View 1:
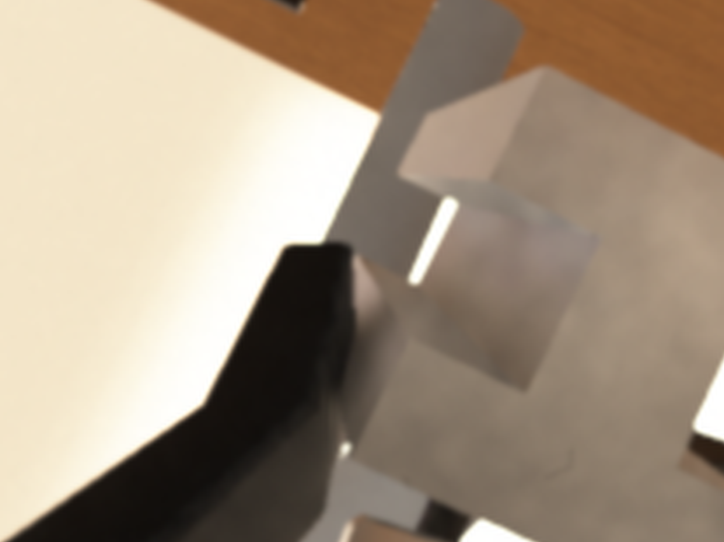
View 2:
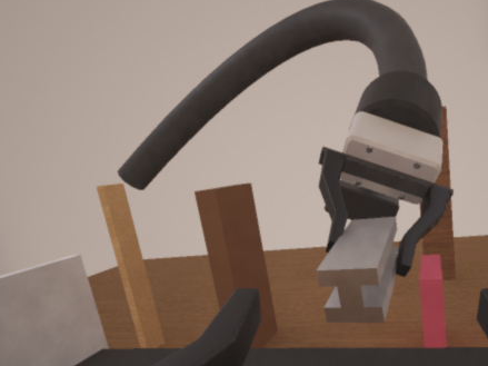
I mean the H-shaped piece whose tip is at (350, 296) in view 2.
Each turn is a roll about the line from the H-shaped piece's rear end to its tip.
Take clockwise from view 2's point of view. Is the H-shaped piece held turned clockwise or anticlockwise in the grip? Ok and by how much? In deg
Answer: 26.8 deg anticlockwise
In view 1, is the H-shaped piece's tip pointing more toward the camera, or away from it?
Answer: away
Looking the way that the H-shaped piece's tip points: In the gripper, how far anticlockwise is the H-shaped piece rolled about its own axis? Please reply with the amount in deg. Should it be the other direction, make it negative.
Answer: -26.8
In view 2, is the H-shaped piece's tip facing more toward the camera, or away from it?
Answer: toward
